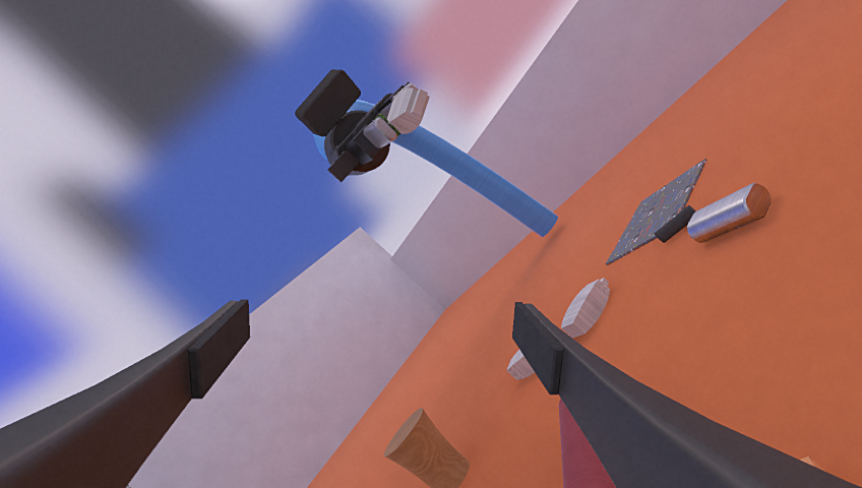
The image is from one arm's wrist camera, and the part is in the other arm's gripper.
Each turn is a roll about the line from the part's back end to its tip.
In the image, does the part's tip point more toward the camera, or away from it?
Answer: toward
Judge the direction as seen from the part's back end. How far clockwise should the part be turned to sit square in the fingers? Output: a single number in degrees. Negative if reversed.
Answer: -23
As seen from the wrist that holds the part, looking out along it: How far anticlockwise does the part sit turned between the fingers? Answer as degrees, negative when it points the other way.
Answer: -23
